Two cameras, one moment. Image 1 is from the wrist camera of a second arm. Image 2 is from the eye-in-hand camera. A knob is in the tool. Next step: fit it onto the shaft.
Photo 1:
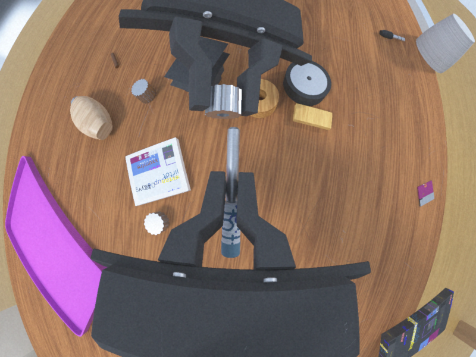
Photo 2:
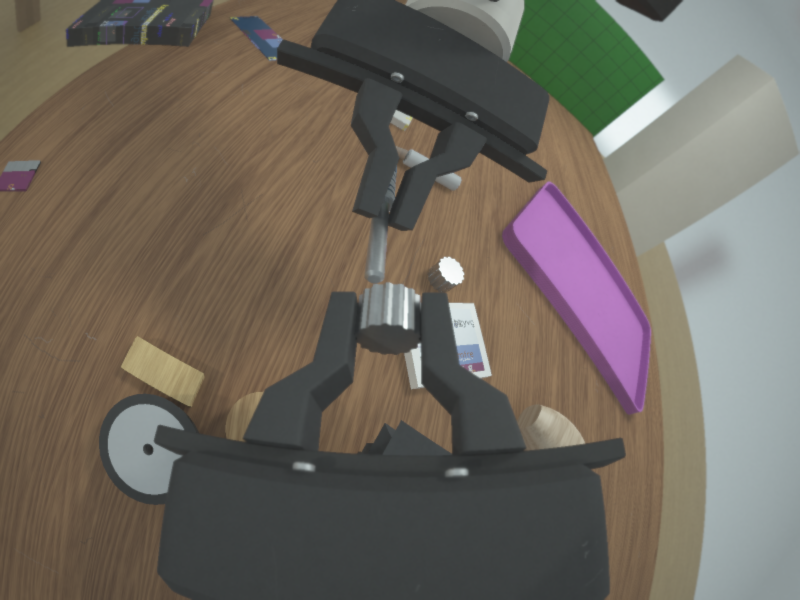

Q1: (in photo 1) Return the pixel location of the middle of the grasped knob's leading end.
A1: (223, 115)
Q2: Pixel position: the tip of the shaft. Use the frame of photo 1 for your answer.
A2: (233, 127)
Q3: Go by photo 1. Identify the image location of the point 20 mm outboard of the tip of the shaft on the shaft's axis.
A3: (235, 93)
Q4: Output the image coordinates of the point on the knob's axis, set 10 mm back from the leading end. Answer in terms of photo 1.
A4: (223, 98)
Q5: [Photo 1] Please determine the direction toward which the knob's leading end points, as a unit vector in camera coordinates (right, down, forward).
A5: [-0.02, 1.00, 0.07]
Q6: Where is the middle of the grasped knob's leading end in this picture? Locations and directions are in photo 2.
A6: (389, 301)
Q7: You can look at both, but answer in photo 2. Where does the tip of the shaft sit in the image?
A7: (374, 279)
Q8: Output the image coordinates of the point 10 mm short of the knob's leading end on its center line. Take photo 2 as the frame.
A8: (388, 328)
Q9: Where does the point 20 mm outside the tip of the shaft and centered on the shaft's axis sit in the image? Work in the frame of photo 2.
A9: (369, 330)
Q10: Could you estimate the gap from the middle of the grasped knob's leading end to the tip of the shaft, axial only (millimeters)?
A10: 7.0 mm
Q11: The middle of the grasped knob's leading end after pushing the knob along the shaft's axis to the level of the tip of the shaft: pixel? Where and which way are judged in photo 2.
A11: (390, 285)
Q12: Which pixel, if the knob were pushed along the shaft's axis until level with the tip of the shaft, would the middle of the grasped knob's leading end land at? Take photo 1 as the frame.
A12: (222, 127)
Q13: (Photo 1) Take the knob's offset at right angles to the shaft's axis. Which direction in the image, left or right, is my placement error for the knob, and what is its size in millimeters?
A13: Left, 6.2 mm
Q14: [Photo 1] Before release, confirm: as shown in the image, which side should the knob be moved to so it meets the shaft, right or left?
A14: Right
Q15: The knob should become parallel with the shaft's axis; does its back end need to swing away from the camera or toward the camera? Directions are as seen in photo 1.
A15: Toward
